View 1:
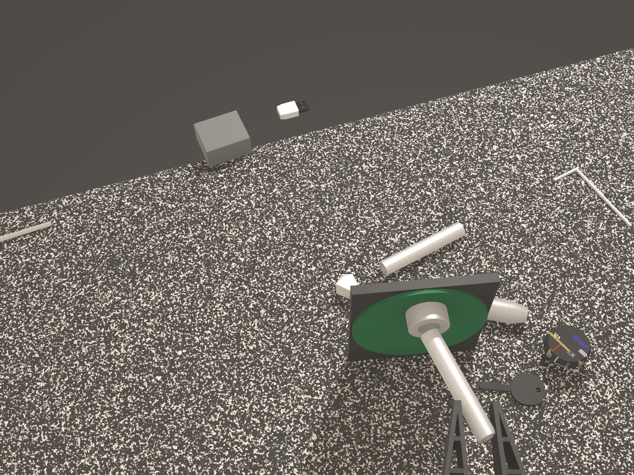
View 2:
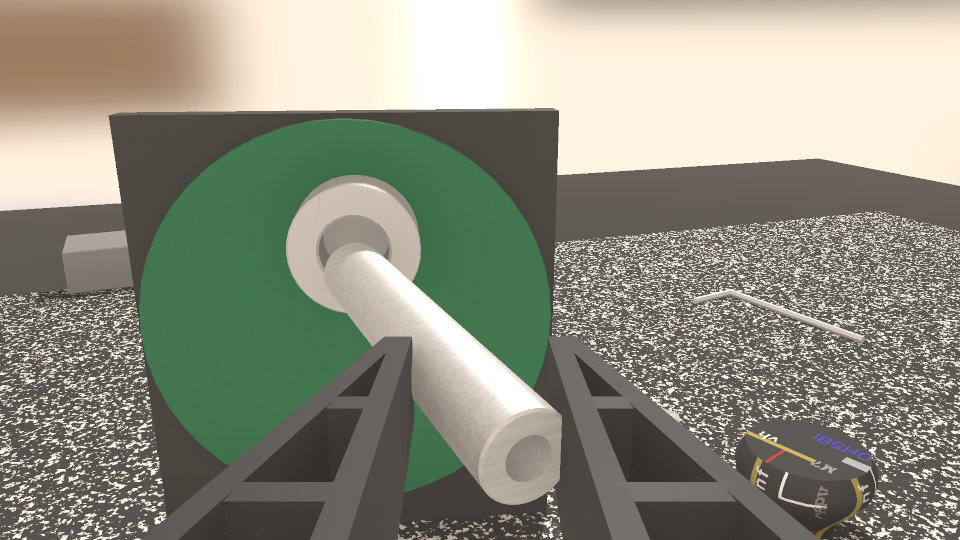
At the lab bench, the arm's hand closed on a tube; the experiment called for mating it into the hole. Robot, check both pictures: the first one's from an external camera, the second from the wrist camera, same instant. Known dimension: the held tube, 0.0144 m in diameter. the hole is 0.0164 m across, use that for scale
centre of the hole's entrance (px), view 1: (429, 328)
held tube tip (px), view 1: (429, 333)
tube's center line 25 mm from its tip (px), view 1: (445, 362)
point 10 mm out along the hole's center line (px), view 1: (431, 340)
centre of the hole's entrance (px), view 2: (354, 251)
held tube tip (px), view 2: (354, 272)
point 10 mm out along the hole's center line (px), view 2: (351, 263)
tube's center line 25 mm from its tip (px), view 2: (387, 307)
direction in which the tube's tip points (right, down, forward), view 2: [-0.41, -0.28, 0.86]
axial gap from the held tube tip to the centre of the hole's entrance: 2.4 mm
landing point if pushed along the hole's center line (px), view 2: (355, 269)
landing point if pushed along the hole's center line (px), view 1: (428, 331)
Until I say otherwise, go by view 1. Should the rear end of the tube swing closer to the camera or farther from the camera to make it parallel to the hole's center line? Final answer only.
closer
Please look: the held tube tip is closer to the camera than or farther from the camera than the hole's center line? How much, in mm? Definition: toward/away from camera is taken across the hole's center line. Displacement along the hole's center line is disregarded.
4.3 mm farther
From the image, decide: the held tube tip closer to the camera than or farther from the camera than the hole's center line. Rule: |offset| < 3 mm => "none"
farther
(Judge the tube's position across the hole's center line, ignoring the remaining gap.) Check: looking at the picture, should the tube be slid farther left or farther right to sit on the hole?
Farther right
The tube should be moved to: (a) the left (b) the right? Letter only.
b
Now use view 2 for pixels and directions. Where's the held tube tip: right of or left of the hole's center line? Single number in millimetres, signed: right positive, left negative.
0.9
